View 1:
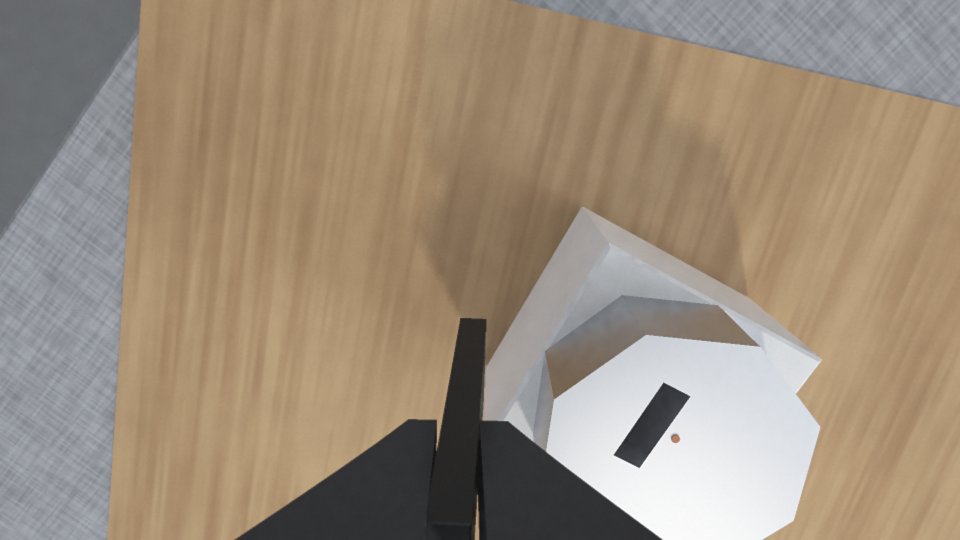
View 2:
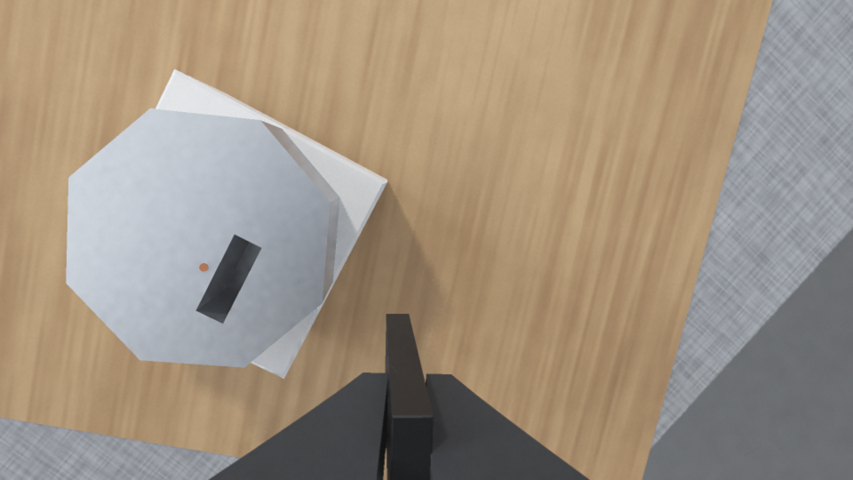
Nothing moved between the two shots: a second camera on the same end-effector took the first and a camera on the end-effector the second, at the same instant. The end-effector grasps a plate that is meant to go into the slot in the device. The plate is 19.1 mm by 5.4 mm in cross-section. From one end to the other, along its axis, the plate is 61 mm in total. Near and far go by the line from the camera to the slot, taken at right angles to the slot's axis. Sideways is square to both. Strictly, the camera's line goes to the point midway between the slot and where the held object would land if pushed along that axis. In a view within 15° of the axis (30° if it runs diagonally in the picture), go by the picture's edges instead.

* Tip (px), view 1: (472, 360)
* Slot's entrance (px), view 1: (651, 426)
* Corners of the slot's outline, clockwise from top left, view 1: (663, 382), (690, 396), (639, 468), (613, 455)
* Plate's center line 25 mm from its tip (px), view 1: (465, 425)
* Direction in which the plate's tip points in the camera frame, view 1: [0.04, -0.31, 0.95]
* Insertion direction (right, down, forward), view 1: [0.02, -0.28, 0.96]
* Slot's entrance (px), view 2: (228, 279)
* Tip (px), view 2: (396, 353)
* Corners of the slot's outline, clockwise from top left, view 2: (234, 234), (261, 247), (223, 323), (195, 310)
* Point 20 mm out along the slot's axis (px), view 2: (200, 298)
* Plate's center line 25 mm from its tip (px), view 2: (400, 390)
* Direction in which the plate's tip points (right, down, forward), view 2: [-0.08, -0.09, 0.99]
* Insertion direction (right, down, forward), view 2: [-0.07, -0.12, 0.99]
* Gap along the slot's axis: 4.5 mm
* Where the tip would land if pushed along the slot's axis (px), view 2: (396, 347)
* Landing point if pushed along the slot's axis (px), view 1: (473, 351)

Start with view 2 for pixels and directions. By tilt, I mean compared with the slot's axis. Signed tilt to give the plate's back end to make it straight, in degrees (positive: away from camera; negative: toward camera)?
+2°

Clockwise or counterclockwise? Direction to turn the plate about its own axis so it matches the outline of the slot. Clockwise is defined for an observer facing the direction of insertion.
Clockwise

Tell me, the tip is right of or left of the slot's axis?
Right

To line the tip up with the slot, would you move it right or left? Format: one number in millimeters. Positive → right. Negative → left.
-43.3

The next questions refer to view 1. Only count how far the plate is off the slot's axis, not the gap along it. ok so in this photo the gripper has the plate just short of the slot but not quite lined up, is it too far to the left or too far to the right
too far to the left

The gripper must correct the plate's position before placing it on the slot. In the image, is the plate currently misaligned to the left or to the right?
To the left

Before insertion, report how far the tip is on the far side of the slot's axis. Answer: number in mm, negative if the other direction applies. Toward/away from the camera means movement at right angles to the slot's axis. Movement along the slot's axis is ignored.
-26.5

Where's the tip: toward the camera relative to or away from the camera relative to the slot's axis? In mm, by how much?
26.5 mm toward
